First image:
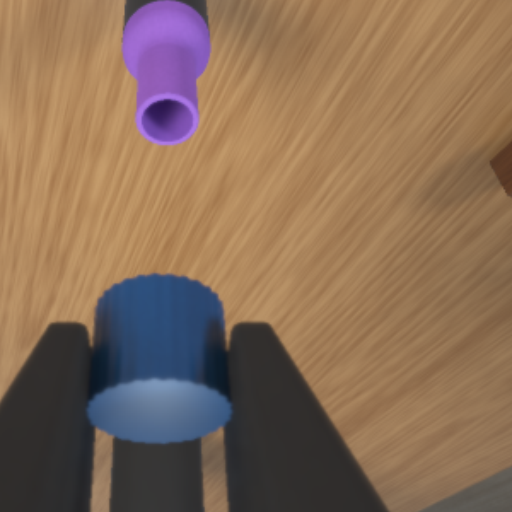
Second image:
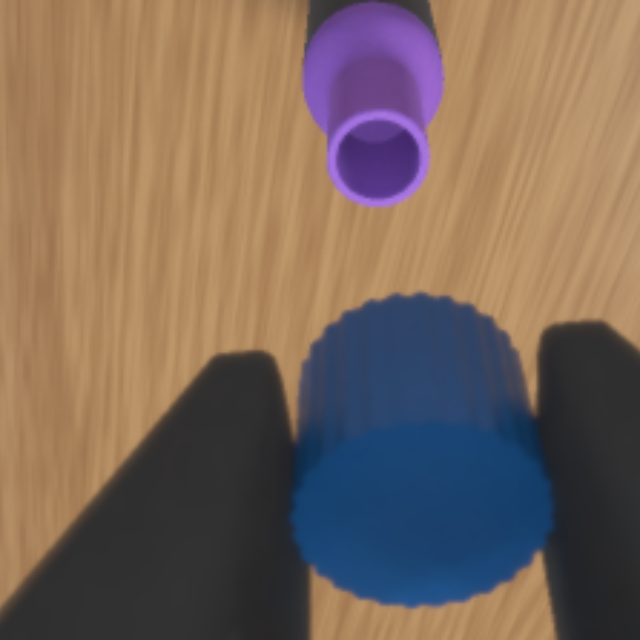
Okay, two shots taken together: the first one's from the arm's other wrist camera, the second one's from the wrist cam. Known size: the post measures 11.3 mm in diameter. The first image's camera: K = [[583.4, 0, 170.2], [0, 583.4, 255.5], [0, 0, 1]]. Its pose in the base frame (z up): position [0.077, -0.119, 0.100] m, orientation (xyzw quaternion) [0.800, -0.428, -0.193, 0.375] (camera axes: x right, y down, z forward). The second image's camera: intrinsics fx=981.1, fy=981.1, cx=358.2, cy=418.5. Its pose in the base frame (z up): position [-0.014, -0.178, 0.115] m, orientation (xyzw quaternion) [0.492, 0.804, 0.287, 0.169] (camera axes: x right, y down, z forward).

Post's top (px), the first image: (167, 121)
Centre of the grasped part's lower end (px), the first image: (159, 313)
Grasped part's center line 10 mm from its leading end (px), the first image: (159, 381)
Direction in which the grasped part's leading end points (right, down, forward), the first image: [-0.01, -0.76, 0.64]
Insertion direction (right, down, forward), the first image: [-0.01, -0.76, 0.64]
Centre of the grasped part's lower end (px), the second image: (410, 388)
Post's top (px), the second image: (378, 160)
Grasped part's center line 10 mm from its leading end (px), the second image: (418, 477)
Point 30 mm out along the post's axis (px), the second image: (387, 309)
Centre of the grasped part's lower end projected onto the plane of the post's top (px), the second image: (391, 159)
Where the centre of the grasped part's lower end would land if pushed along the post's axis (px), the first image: (159, 121)
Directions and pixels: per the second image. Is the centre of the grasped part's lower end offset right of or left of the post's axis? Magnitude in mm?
Right, 1 mm
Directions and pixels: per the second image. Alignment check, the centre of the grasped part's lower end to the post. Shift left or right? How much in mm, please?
Left, 1 mm
